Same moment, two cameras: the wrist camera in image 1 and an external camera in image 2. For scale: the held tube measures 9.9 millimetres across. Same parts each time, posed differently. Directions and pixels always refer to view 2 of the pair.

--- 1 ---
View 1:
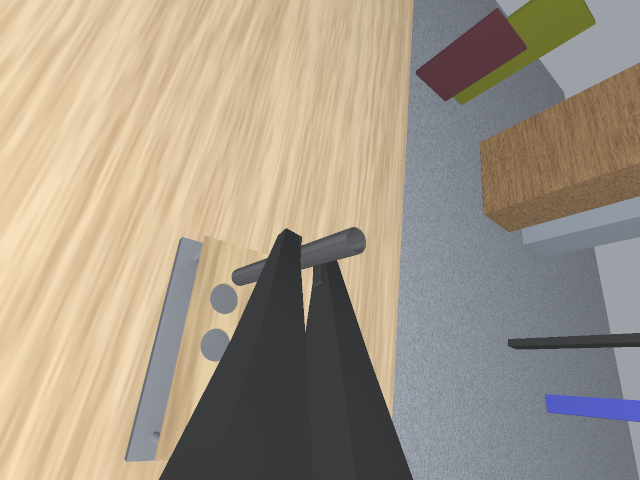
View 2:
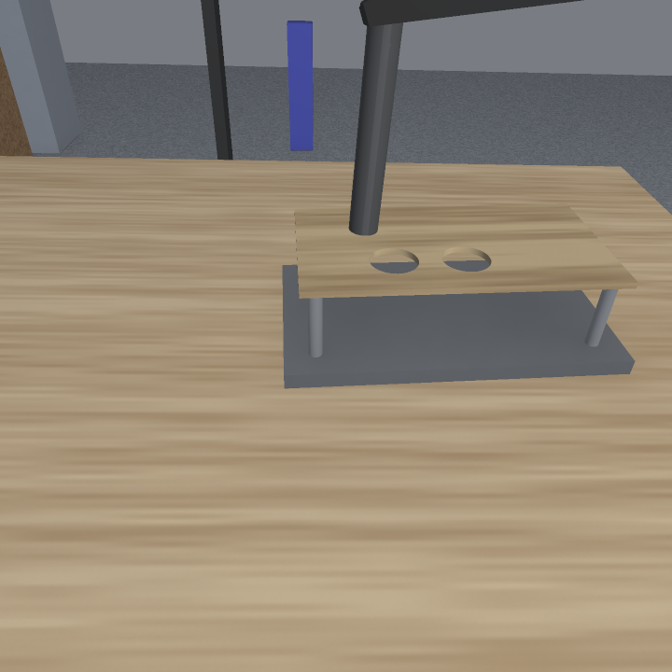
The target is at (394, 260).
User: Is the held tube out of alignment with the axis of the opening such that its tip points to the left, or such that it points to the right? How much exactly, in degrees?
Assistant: 3 degrees left
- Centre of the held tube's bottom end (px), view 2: (363, 228)
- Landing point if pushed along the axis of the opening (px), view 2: (361, 258)

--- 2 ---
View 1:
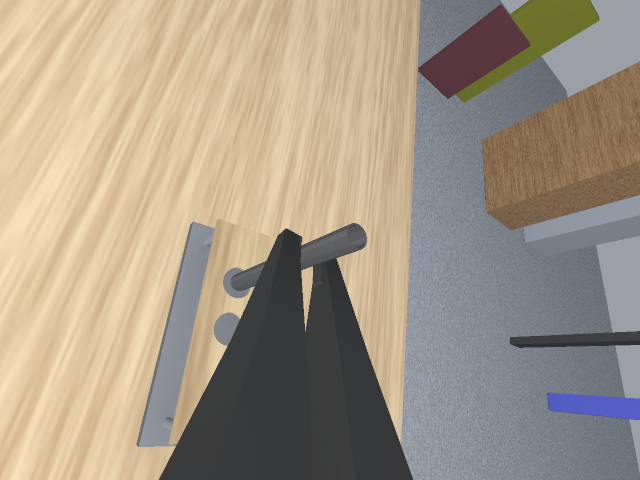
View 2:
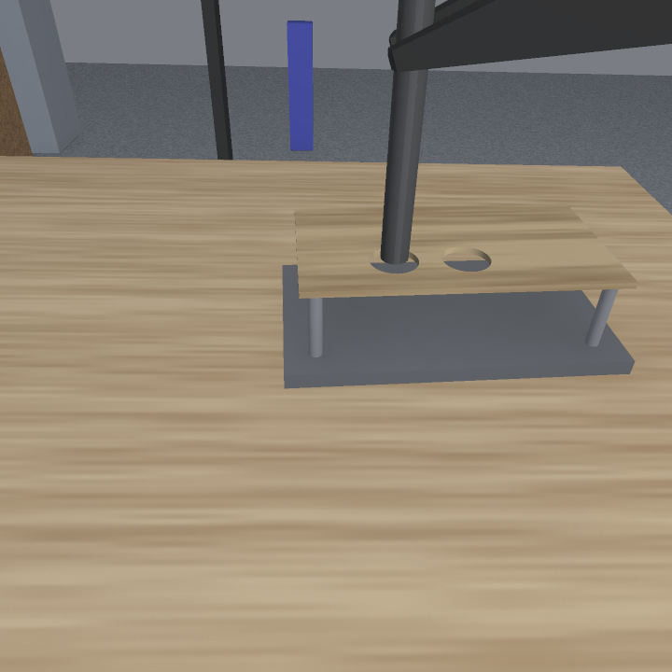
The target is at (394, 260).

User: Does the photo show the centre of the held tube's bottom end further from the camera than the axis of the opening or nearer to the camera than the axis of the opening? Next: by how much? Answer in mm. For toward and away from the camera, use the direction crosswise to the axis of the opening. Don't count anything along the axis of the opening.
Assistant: 0 mm

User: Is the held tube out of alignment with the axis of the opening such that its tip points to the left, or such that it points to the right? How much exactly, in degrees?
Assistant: 0 degrees
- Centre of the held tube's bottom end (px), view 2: (394, 257)
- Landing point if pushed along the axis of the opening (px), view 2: (394, 260)

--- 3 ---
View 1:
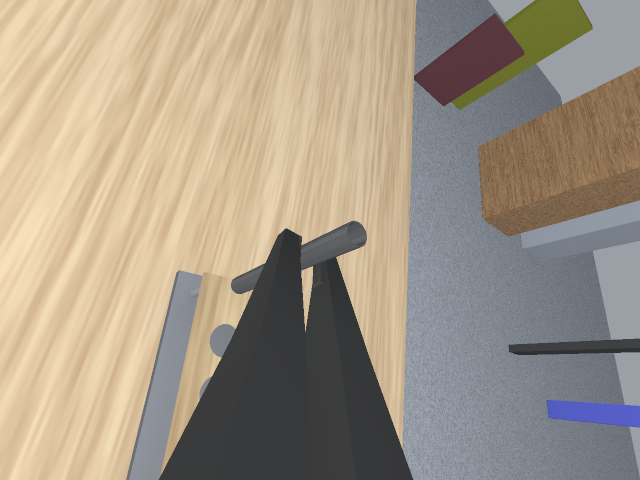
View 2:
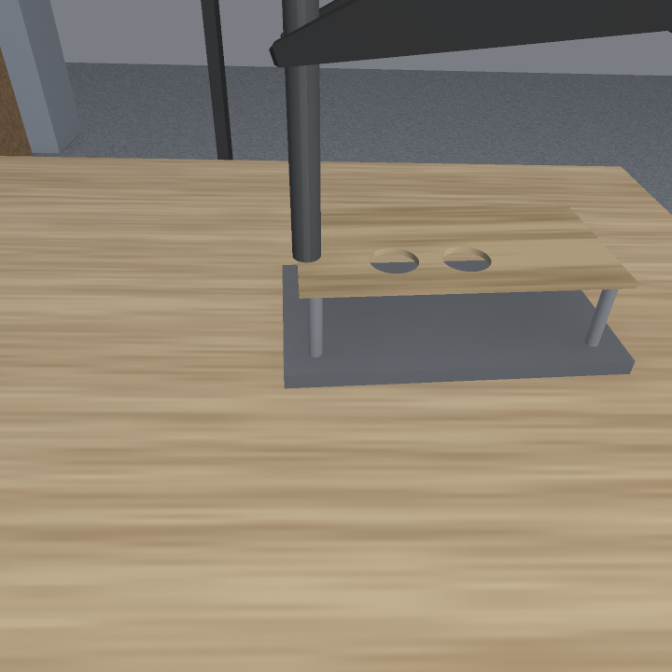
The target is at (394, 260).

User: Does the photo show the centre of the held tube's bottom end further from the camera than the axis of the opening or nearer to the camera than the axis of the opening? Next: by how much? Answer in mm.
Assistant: 2 mm nearer

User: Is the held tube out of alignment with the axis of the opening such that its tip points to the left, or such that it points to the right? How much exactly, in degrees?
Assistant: 0 degrees
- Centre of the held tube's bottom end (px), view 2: (306, 255)
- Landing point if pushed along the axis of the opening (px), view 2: (306, 260)

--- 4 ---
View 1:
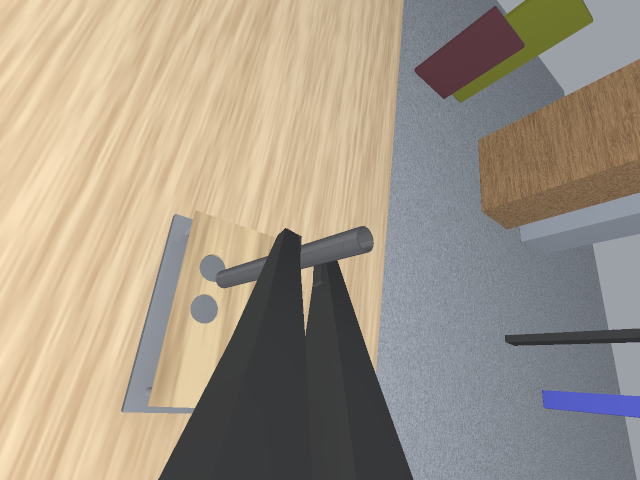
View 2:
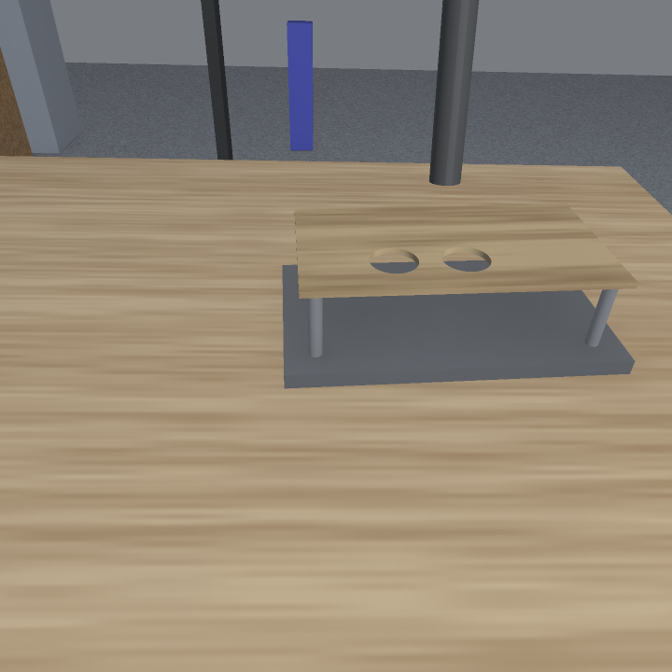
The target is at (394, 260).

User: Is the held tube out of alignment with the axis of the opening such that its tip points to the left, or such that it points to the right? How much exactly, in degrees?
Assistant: 2 degrees right
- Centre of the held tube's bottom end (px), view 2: (444, 181)
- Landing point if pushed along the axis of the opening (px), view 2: (433, 263)

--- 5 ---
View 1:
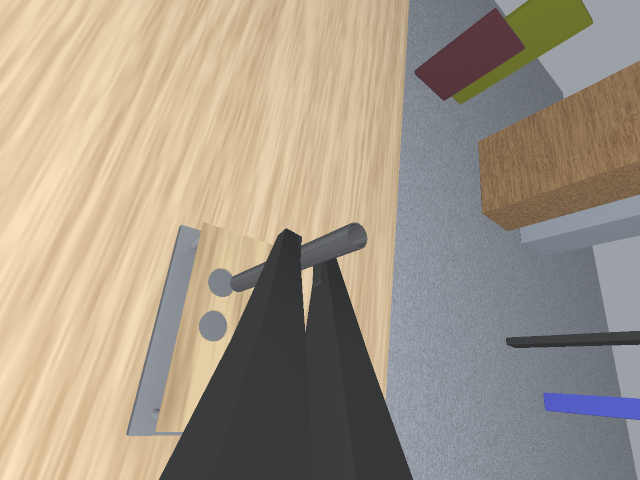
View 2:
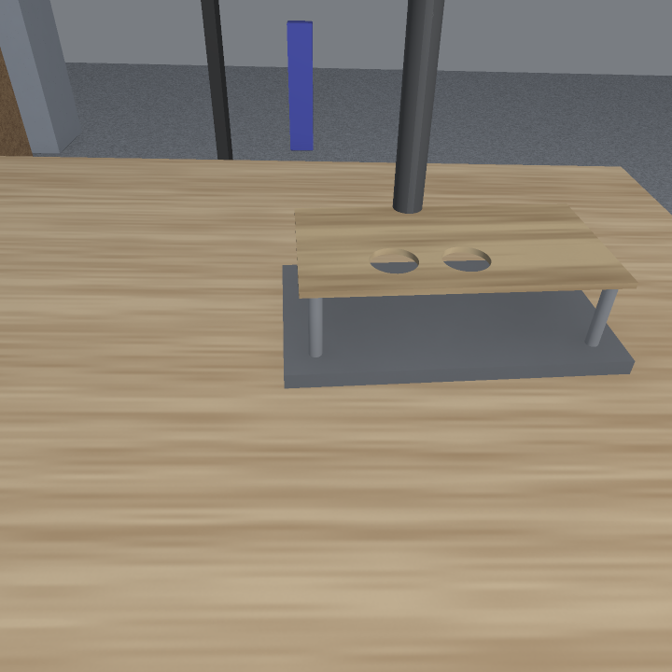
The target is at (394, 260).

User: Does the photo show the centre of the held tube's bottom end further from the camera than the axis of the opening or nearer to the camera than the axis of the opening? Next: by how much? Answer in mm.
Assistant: 3 mm further

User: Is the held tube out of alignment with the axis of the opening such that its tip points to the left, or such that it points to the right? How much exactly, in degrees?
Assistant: 0 degrees
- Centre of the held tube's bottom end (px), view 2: (407, 207)
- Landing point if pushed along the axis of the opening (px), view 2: (402, 257)

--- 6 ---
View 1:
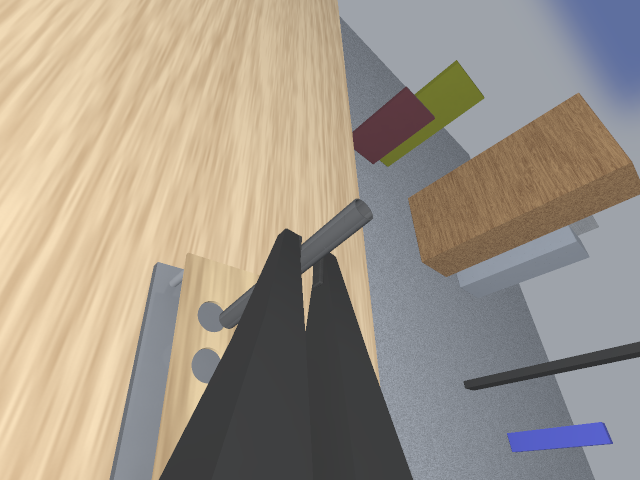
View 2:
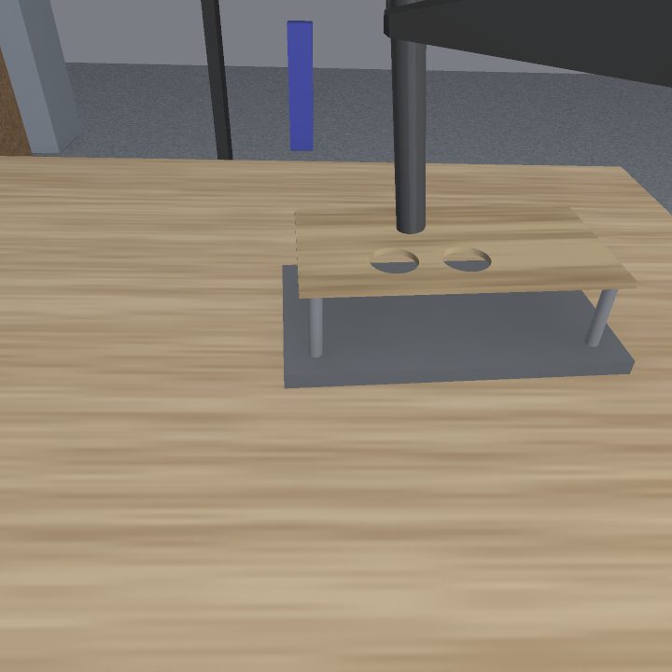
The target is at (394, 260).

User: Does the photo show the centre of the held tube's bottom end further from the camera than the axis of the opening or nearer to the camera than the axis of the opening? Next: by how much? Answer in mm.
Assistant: 4 mm further

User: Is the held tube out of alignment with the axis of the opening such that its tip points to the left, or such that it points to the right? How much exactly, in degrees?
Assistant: 6 degrees right
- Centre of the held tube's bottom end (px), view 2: (410, 226)
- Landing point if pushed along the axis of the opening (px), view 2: (407, 256)
